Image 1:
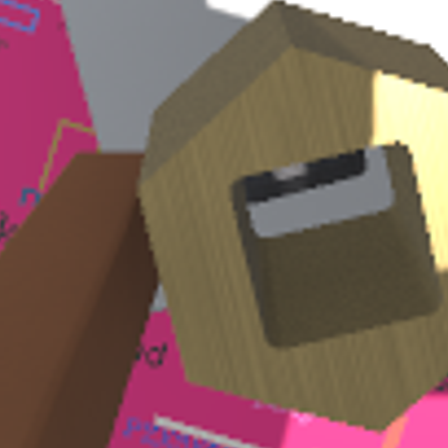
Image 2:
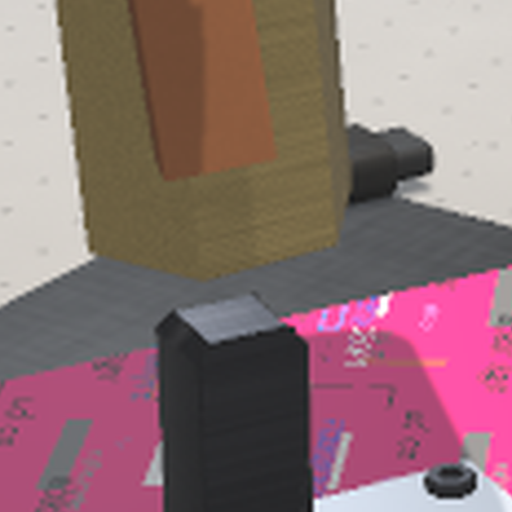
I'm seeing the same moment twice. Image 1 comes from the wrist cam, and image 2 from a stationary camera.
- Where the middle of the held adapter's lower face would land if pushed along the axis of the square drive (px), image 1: (305, 138)
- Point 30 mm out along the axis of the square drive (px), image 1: (302, 179)
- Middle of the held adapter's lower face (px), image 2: (222, 219)
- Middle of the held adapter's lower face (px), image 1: (310, 155)
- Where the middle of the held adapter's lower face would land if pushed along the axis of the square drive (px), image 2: (226, 324)
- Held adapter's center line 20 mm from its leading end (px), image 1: (326, 209)
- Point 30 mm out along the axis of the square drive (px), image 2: (220, 52)

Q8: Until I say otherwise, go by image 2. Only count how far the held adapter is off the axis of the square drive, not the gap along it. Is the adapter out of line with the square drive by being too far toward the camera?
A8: Yes

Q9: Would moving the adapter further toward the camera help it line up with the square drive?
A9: No
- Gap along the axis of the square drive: 12.0 mm

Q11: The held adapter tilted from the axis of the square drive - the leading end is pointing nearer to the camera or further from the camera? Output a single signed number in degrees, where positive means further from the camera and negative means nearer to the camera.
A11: 1.9

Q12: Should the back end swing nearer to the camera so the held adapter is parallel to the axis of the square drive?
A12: No
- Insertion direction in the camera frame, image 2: [-0.02, 0.92, 0.38]
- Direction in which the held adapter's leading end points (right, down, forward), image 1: [-0.07, -0.14, 0.99]
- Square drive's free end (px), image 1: (292, 131)
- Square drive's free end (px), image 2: (231, 318)
